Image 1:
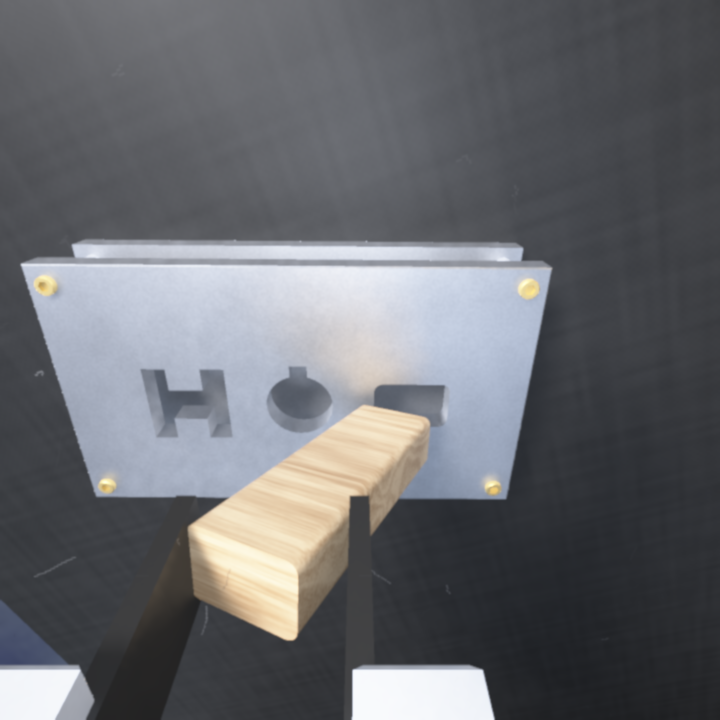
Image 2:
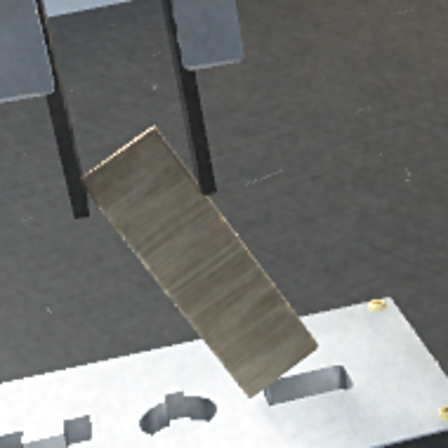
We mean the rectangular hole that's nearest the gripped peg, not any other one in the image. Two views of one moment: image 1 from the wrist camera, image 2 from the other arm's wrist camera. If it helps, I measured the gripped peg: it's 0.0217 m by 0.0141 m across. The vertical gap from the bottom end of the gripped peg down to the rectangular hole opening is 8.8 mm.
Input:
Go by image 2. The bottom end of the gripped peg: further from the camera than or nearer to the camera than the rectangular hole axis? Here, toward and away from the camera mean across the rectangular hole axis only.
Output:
nearer
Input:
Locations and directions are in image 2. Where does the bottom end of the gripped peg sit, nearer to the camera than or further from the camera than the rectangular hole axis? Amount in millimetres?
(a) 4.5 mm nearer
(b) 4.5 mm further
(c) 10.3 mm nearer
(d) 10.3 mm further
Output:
a
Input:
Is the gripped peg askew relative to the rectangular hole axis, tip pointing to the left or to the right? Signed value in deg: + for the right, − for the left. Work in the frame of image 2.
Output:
26.6
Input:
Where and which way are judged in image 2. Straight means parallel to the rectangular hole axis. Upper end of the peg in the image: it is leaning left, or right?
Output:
left
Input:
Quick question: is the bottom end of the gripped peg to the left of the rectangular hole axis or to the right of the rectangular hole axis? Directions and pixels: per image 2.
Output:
left
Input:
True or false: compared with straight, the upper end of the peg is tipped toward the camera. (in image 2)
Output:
False
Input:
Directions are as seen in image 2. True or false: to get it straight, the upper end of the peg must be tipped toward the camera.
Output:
True
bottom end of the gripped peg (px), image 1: (392, 433)
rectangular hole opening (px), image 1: (411, 406)
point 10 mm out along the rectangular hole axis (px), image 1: (414, 425)
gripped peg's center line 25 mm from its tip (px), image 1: (354, 470)
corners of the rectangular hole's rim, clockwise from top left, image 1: (374, 384), (450, 384), (446, 426), (373, 426)
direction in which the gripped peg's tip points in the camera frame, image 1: [0.43, -0.20, 0.88]
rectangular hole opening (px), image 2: (307, 385)
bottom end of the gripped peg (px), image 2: (281, 367)
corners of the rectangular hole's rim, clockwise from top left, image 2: (260, 382), (342, 363), (355, 387), (269, 408)
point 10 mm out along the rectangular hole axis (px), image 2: (301, 351)
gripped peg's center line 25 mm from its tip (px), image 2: (222, 289)
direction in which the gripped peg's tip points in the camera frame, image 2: [0.56, 0.80, 0.23]
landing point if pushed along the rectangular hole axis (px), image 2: (286, 397)
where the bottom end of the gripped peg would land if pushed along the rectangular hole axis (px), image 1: (390, 416)
